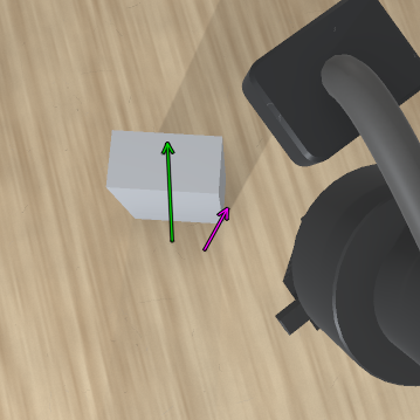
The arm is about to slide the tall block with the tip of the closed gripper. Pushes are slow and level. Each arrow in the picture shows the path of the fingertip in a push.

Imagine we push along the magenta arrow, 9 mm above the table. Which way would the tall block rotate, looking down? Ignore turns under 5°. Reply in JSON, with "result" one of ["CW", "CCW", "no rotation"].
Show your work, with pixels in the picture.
The push goes from [204, 249] to [227, 208].
In the picture, it goes mostly up.
The center of mass is at [173, 182]. Projected to the push's height, it's at [179, 195].
The push's line passes right of the center of mass.
Pushing up, right of the center of mass, turns it counterclockwise.
Answer: {"result": "CCW"}
